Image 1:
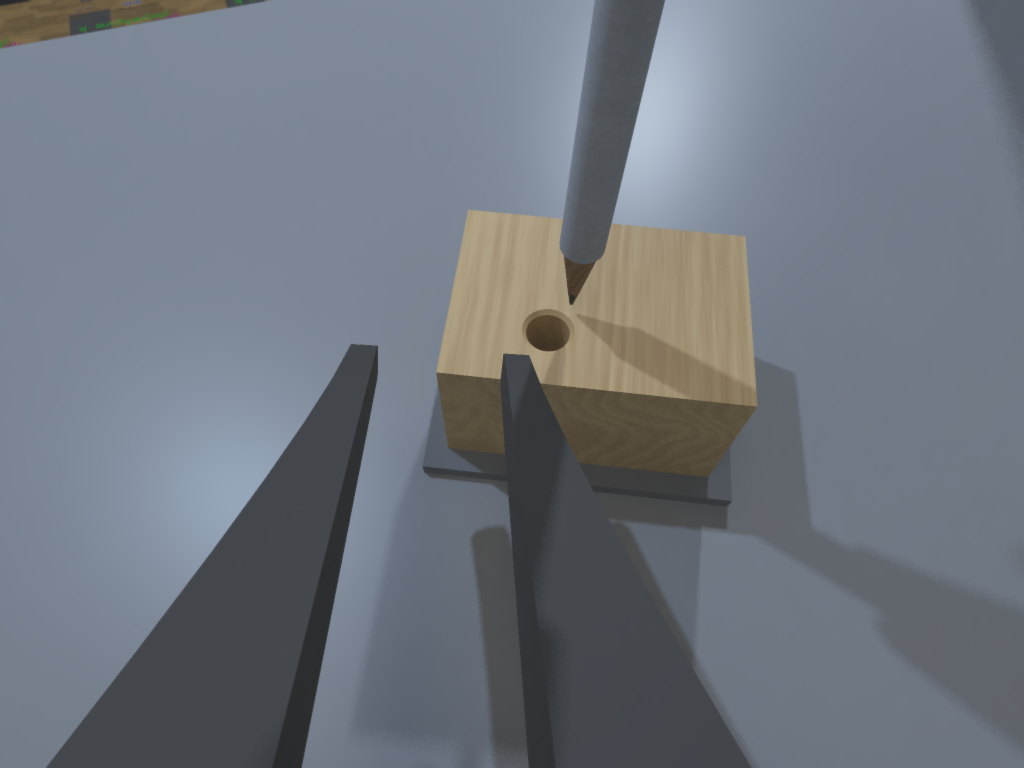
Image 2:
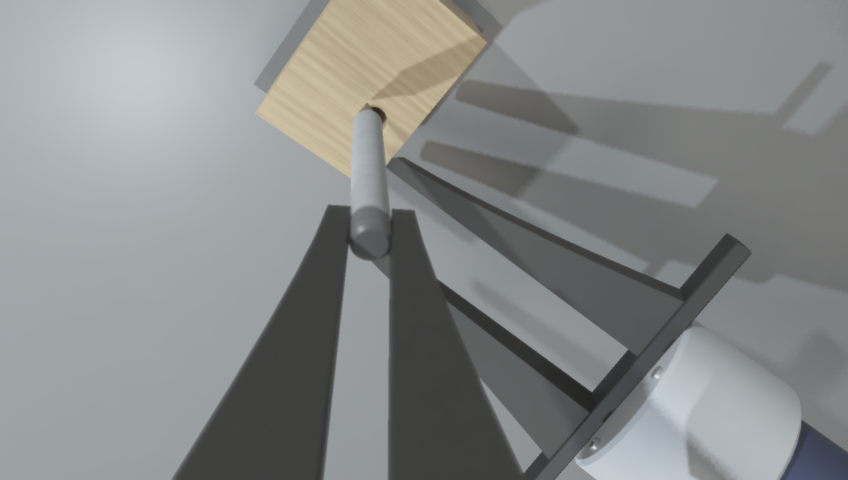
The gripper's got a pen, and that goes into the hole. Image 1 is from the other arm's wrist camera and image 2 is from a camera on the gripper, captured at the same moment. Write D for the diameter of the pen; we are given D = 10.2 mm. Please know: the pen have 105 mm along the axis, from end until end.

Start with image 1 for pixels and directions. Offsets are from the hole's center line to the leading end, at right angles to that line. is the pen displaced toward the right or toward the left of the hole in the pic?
toward the right
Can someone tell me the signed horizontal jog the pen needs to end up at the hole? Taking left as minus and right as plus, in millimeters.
-4.8 mm
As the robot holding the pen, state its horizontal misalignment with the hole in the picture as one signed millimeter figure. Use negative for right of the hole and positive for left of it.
-4.8 mm
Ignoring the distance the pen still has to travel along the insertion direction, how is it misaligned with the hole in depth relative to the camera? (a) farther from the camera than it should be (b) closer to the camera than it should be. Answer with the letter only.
a
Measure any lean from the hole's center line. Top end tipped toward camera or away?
toward
